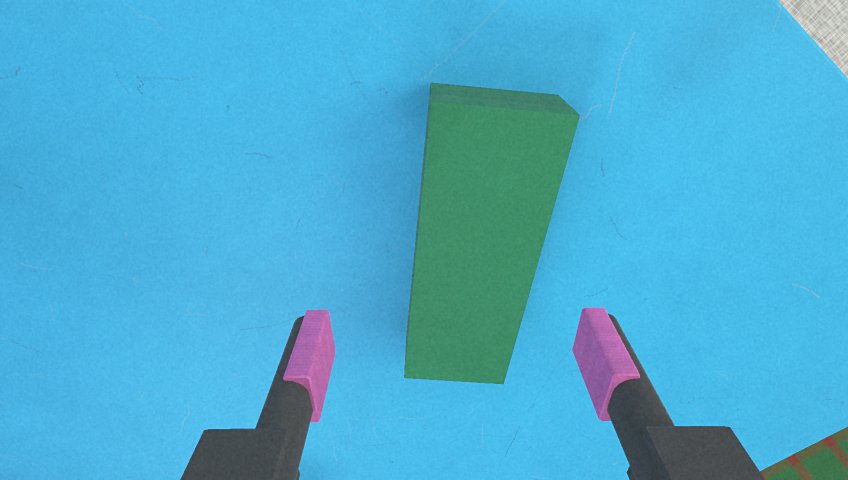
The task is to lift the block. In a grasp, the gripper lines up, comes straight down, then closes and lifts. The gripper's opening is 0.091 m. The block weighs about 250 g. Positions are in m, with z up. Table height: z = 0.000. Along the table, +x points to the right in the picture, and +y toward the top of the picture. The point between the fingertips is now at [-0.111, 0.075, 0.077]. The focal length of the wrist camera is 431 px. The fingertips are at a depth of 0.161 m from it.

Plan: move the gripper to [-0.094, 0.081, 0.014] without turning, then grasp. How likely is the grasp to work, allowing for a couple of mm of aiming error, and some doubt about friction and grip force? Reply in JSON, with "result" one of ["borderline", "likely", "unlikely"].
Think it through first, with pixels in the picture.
Open fingertips: [389, 230] and [575, 228]
Their height above the table: 0.014 m
Way in: clear.
The fingers overlap it by 0.018 m from their tips.
Width at the pads: 0.058 m
Once gripped, the pads press on it about 5° from head-on.
Weight: about 250 g
Center of mass: [471, 253], 0.013 m horizontally from the middle of where it's gripped
The pads can hold that.
Answer: {"result": "likely"}
